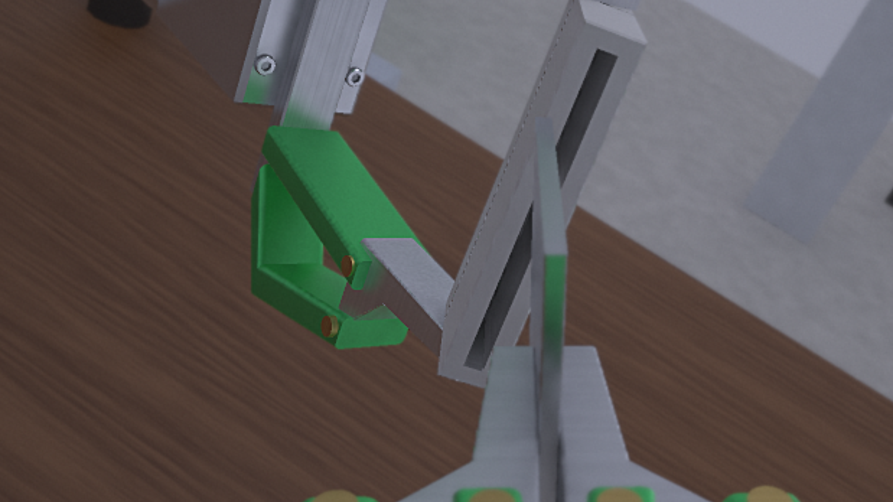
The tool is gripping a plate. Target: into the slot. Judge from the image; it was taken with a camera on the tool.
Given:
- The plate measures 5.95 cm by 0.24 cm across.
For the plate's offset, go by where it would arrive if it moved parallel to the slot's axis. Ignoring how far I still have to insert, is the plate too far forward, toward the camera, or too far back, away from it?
It's too far back.
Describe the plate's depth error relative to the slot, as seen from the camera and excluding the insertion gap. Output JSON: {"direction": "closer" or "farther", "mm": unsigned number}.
{"direction": "farther", "mm": 7.9}
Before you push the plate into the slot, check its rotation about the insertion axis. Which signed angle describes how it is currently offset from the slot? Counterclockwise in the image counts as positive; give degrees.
+20°
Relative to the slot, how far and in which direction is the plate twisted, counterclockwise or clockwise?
It's twisted 20° counterclockwise.
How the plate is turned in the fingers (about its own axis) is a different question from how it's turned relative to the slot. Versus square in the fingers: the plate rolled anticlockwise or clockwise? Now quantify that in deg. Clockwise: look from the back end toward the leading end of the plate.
0°
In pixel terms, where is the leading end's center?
[538, 297]
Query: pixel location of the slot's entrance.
[536, 219]
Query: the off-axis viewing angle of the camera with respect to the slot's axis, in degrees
25
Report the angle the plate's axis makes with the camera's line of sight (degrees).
29
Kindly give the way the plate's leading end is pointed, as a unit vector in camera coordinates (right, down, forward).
[-0.07, -0.37, 0.92]
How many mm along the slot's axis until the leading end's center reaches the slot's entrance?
11.6 mm
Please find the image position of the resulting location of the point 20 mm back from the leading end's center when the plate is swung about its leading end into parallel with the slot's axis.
[541, 369]
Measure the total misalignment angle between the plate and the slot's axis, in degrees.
0
